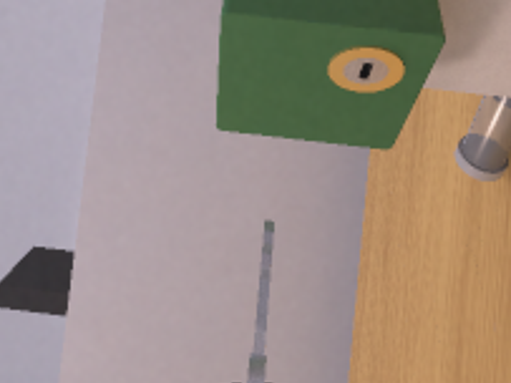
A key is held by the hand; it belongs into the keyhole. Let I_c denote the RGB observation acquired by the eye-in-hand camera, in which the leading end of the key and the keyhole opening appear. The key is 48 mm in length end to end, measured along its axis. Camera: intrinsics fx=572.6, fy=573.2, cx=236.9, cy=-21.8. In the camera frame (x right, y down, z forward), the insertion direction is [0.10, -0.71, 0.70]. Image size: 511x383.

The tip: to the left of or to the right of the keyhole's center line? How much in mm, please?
Left, 26.0 mm
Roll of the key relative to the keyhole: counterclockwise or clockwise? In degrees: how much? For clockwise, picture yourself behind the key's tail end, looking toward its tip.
Unclear from this view: somewhere between 13° clockwise and 26° counterclockwise. A closer look or another angle would help.
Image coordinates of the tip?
(269, 222)
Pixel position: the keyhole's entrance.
(365, 71)
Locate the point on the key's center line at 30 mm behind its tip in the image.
(257, 365)
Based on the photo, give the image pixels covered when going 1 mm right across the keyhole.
3.4
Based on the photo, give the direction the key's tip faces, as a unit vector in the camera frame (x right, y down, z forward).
[0.12, -0.71, 0.69]
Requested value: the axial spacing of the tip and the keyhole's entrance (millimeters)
48.2 mm
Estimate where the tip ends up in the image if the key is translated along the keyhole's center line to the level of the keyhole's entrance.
(279, 64)
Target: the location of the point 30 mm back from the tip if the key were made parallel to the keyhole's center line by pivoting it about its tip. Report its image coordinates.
(260, 365)
